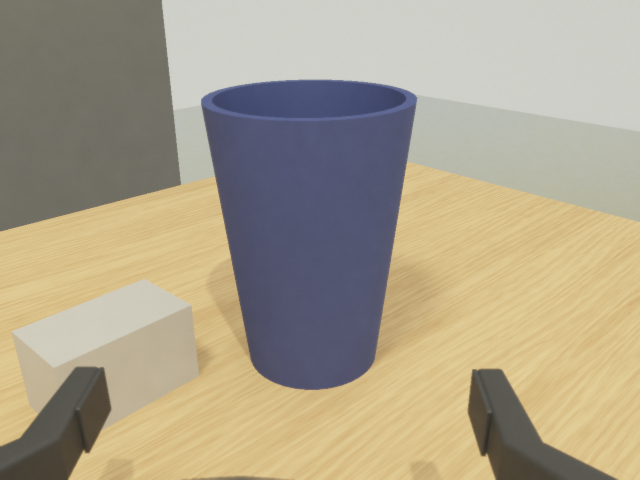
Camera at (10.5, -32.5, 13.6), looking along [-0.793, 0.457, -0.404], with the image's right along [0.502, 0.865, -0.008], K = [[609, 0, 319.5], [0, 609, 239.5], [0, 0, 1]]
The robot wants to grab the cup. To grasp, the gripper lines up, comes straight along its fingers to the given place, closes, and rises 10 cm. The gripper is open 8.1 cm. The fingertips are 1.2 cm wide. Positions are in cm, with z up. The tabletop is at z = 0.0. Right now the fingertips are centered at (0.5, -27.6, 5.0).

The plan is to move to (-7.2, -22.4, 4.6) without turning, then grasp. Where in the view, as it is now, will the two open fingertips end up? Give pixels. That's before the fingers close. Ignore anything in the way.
(207, 238) and (429, 238)

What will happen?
It's held firmly, and lifts cleanly.

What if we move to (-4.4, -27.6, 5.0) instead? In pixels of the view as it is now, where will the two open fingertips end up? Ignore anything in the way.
(70, 297) and (351, 298)
